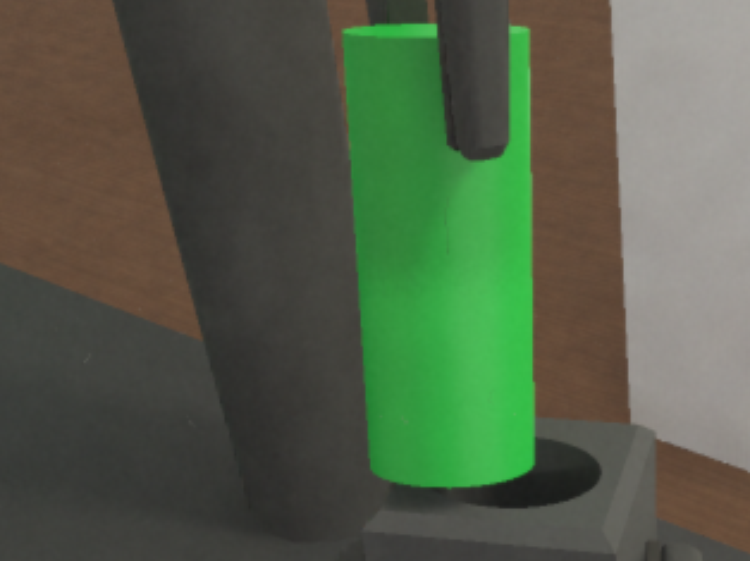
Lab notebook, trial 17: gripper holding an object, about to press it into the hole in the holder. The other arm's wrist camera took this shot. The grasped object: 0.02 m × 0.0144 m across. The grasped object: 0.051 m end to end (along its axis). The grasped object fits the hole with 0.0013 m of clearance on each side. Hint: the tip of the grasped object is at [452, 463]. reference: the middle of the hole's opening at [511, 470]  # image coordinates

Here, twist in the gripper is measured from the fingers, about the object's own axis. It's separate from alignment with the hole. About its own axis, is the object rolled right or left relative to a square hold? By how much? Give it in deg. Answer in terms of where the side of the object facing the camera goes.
left, 23°

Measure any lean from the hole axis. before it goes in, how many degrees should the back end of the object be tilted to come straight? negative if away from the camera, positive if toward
+7°

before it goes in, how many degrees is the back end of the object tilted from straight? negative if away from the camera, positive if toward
-7°

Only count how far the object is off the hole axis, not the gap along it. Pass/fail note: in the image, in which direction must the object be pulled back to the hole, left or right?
Right

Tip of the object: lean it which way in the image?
Right

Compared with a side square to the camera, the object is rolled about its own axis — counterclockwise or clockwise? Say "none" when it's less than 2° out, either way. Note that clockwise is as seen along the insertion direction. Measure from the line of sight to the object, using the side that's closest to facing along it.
clockwise

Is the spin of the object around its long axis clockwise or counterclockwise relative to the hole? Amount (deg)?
counterclockwise, 14°

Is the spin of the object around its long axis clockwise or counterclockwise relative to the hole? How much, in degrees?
counterclockwise, 14°

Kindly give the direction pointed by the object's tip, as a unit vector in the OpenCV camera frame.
[0.00, 0.92, 0.40]

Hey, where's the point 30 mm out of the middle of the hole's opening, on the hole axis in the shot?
[494, 242]

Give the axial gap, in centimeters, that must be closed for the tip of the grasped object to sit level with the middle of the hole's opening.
0.22 cm

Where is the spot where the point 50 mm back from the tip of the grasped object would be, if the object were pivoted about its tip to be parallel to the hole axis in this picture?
[411, 47]

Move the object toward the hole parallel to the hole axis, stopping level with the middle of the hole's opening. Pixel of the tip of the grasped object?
[453, 478]

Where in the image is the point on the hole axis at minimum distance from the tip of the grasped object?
[510, 455]
